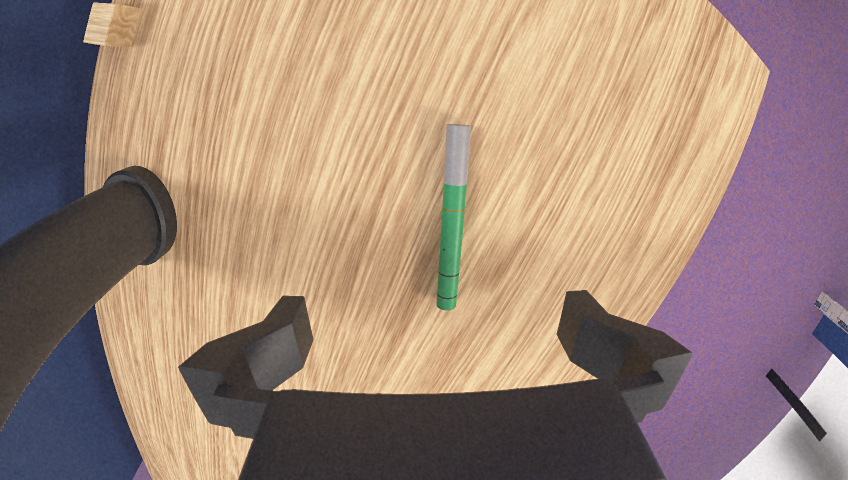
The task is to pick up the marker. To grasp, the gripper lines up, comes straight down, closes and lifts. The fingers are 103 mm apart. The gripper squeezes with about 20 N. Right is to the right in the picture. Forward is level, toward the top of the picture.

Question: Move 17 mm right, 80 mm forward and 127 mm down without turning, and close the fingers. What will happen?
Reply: The fingers miss it, and close on air.
